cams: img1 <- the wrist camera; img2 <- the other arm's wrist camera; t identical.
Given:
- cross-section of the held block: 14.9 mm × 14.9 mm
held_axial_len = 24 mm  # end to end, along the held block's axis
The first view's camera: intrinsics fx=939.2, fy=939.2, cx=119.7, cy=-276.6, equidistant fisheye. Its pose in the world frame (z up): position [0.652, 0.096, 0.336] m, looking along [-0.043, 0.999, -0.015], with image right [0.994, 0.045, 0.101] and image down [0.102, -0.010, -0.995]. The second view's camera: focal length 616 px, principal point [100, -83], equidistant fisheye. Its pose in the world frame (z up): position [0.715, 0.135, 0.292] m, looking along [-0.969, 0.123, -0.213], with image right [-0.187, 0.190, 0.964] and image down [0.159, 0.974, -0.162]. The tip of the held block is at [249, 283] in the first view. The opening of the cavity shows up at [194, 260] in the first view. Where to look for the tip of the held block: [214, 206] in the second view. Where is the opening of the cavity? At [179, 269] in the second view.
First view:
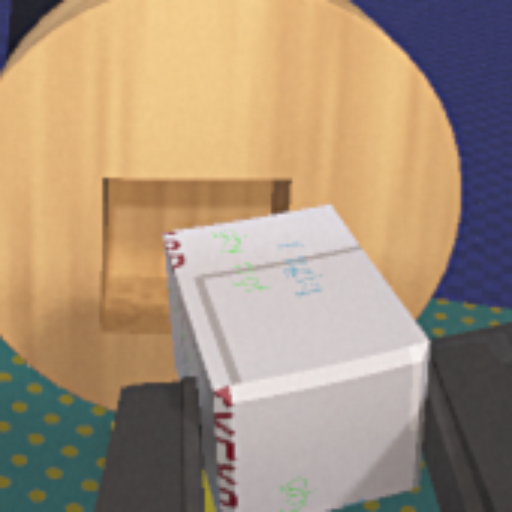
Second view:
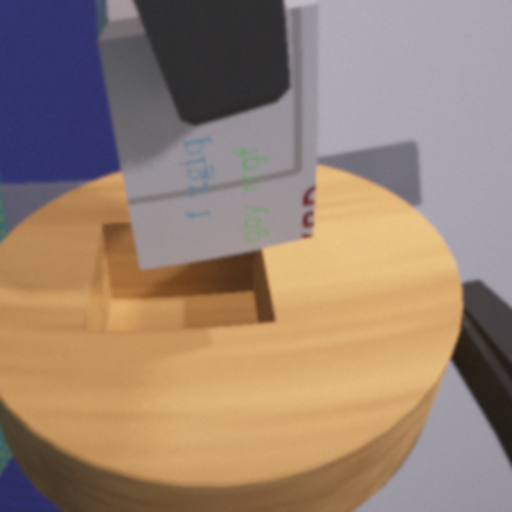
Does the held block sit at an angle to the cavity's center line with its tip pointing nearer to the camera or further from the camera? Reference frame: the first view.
Nearer

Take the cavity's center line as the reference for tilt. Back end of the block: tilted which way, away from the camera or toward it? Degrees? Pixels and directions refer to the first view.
Away from the camera, 4°

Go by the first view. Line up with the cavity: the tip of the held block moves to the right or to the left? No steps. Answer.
Left

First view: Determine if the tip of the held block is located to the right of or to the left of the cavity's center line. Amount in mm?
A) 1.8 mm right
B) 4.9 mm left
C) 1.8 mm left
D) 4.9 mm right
D

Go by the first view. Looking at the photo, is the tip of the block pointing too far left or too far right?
It's pointing too far left.

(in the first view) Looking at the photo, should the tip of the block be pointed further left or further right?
It should be pointed further right.

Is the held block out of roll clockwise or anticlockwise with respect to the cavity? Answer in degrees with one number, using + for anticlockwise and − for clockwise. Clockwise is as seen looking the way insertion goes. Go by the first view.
6

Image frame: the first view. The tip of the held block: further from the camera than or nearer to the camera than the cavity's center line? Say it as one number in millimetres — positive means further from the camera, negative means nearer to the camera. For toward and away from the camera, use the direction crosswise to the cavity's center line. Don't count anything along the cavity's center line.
-3.0

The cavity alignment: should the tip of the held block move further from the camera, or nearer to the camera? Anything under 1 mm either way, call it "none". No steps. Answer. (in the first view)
Further
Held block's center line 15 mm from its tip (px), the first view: [292, 377]
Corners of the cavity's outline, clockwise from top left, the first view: [103, 177], [291, 178], [279, 332], [100, 332]
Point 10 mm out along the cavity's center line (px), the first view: [198, 307]
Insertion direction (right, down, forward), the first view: [0.03, 0.09, 1.00]
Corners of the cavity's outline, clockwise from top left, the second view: [101, 223], [255, 214], [276, 322], [82, 330]
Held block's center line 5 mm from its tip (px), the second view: [210, 167]
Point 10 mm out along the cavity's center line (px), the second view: [175, 198]
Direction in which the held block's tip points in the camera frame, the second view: [0.16, 0.95, 0.27]
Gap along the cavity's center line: 11.8 mm
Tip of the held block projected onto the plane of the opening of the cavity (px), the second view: [215, 293]
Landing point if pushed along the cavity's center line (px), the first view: [238, 229]

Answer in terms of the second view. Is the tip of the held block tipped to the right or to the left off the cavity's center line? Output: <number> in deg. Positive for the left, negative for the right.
-3

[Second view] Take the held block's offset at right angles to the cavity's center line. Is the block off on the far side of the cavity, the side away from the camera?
No
